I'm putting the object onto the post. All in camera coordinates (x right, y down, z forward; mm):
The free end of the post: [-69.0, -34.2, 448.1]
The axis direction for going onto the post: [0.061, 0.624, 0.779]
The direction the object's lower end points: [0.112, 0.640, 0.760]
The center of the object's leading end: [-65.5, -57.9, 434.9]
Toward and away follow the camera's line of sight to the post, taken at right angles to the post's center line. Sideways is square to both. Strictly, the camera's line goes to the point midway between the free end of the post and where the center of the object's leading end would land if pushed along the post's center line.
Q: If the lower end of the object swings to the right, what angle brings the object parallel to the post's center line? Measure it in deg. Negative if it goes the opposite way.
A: -2
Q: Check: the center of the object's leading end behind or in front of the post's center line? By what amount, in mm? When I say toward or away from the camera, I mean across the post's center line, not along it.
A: behind, 8.5 mm
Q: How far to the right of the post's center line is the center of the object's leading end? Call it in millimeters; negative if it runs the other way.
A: +7.6
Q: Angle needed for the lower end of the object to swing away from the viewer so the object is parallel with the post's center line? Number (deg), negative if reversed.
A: +2
